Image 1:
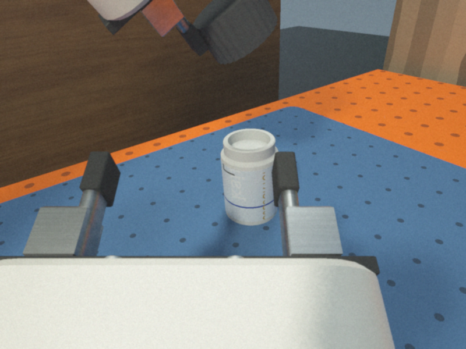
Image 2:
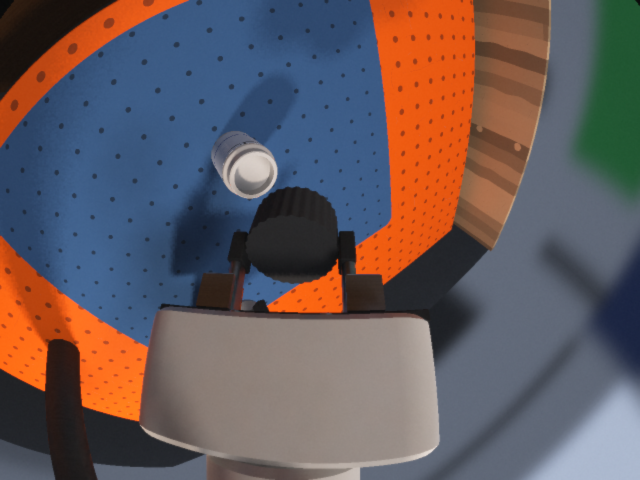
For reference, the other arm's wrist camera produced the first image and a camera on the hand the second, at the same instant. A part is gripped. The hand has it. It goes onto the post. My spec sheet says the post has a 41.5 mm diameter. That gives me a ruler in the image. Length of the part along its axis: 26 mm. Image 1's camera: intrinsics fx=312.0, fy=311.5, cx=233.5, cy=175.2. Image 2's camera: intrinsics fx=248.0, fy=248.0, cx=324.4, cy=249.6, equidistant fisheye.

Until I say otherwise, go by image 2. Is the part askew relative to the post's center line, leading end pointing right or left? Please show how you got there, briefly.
Leading end at (296, 222)
20 mm back along its center line: (292, 245)
If it were straight, that would be at (313, 241)
The difference has a component of 19.6 px left
At about 1.82 px/mm, that's 19.6 / 1.82 = 10.8 mm
Its tail end leans asin(10.8 / 20) = 33° that way, so its leading end points right
So: right
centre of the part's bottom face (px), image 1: (245, 39)
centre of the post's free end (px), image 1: (249, 139)
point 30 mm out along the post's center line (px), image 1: (247, 102)
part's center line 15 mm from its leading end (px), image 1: (233, 19)
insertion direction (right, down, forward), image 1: [0.06, 0.84, 0.54]
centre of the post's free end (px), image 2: (254, 175)
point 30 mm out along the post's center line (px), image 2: (268, 190)
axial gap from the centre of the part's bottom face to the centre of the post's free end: 73.8 mm
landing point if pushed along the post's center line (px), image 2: (254, 176)
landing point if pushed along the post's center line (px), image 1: (249, 139)

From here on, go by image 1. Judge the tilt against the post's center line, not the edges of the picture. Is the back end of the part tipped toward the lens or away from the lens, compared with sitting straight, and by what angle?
Toward the lens, 13°
